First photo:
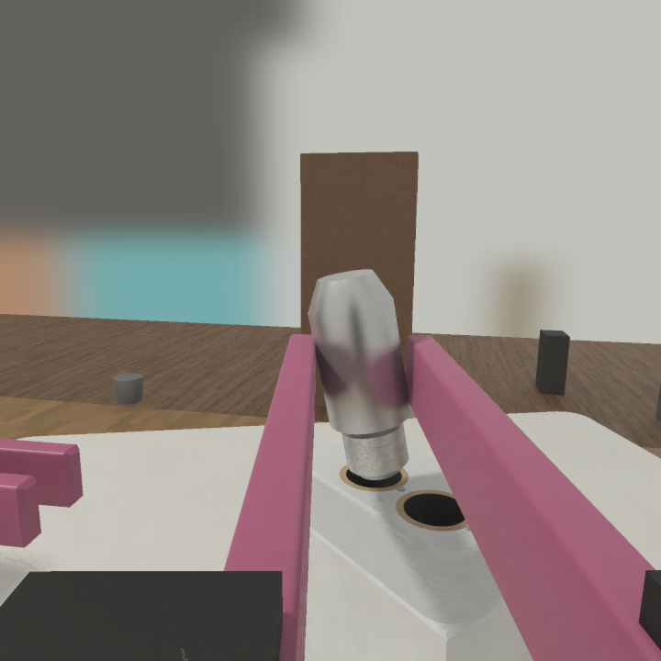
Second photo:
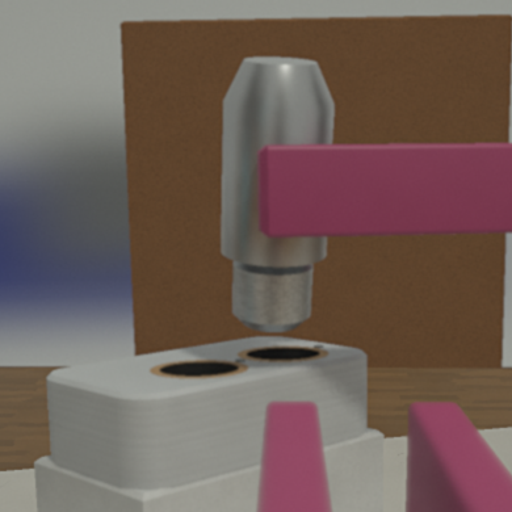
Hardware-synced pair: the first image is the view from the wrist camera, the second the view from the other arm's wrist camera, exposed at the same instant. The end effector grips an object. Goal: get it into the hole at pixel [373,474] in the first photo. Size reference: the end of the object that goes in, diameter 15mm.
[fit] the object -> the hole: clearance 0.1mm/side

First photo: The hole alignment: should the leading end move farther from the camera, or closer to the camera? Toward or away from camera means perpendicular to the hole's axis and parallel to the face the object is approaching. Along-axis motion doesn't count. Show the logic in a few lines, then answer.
The first photo: leading end at (379, 468), hole at (373, 474)
The second photo: leading end at (271, 323), hole at (199, 369)
Let g be the gap along the axis, d the offset away from the first photo's camera, and s the offset to the right in the first photo
s ≈ 1.4 mm
In the first photo it looks 1.4 mm out along the axis: 0.9 g + 0.44 d = 1.4
In the second photo it looks 14.0 mm across the axis (right is positive): -1.0 d + 0.06 s = 14.0
Solving: g = 8.4 mm, d = -13.9 mm
=> farther
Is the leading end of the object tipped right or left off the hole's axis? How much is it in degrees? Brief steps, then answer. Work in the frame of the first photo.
Leading end at (379, 468)
30 mm back along its center line: (358, 352)
If it were straight, that would be at (382, 349)
The difference has a component of 24.0 px left
At about 4.3 px/mm, that's 24.0 / 4.3 = 5.6 mm
Its back end leans asin(5.6 / 30) = 11° that way, so its leading end points right
=> 11 degrees right
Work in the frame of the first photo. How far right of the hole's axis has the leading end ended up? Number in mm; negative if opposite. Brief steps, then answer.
Leading end at (379, 468), hole at (373, 474)
Gap along the axis ≈ 8.5 mm
Pushed straight in, it lands at (378, 500)
Its miss has a component of 5.5 px right
Scale that way ≈ 3.85 px/mm
Offset = 5.5 / 3.85 = 1.4 mm
=> 1.4
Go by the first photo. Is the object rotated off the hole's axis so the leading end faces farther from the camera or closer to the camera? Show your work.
If it were straight, the object would be seen about 64° from end-on
It's seen about 62° from end-on
Its back end leans 64 - 62 = 2° closer to the camera, so its leading end points farther from the camera
=> farther
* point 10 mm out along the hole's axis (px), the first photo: (374, 440)
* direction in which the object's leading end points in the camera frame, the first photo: [0.18, 0.96, 0.22]
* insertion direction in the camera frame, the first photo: [-0.01, 0.98, 0.20]
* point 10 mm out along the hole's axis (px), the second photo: (197, 317)
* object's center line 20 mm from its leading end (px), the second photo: (274, 220)
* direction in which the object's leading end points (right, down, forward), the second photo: [-0.05, 0.92, 0.39]
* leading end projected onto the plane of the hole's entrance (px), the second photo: (271, 366)
